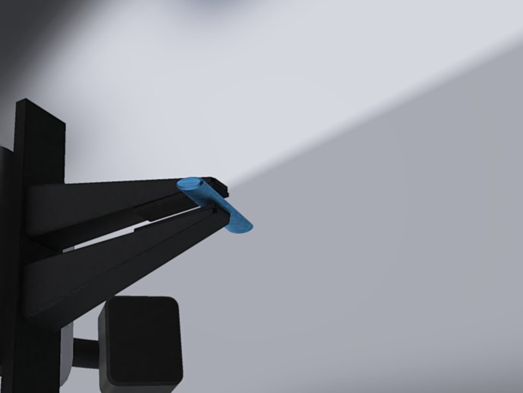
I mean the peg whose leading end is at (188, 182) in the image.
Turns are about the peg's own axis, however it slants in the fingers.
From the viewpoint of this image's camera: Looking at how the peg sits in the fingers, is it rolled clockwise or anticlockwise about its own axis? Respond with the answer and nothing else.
clockwise
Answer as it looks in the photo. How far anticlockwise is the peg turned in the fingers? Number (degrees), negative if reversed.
-15
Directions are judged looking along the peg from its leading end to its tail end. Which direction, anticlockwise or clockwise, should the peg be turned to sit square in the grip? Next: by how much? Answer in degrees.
anticlockwise, 15°
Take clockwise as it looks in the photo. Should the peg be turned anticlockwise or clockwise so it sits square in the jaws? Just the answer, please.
anticlockwise
